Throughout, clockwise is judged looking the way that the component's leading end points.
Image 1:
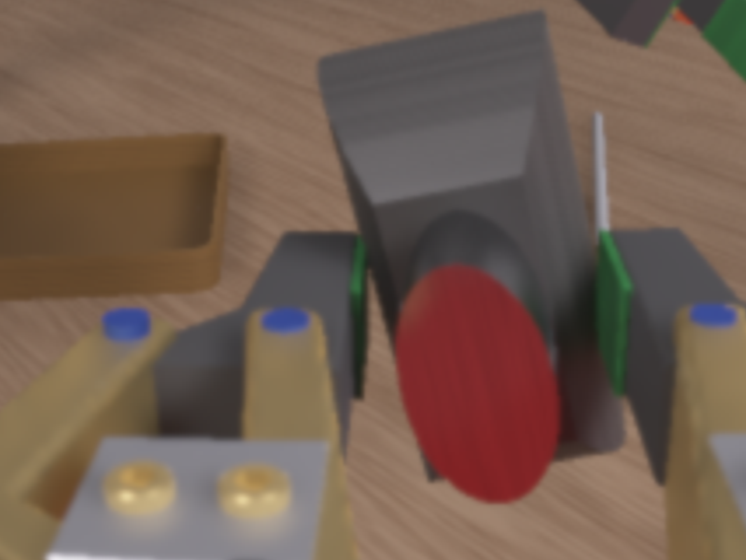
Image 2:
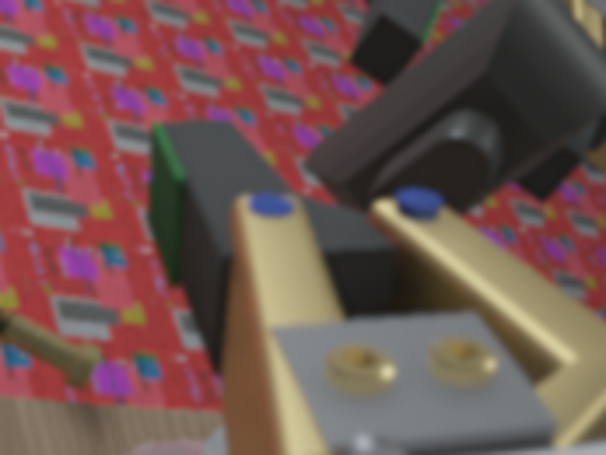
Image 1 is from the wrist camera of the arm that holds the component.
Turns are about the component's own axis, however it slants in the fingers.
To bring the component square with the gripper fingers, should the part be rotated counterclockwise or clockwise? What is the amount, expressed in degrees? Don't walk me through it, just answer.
Clockwise, 13°
